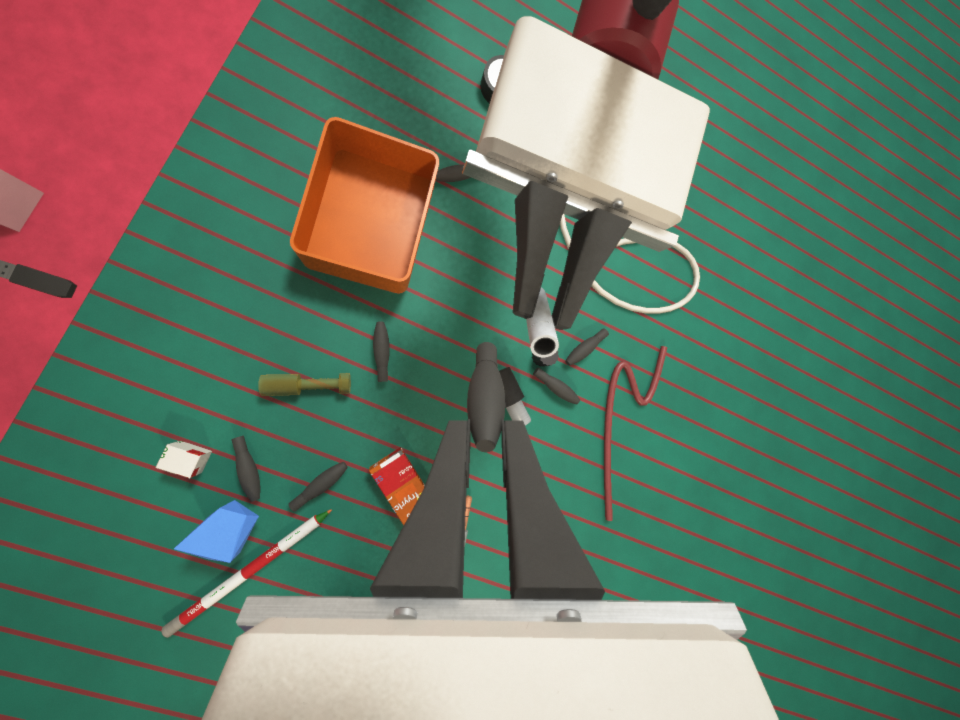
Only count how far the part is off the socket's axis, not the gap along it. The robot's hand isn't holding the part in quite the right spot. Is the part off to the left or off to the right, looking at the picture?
It's off to the left.
